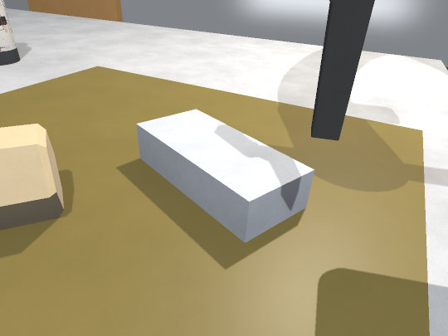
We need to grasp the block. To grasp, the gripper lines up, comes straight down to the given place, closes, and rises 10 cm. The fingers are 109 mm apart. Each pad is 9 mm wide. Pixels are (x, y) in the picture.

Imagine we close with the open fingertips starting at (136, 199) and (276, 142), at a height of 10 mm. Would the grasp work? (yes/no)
yes
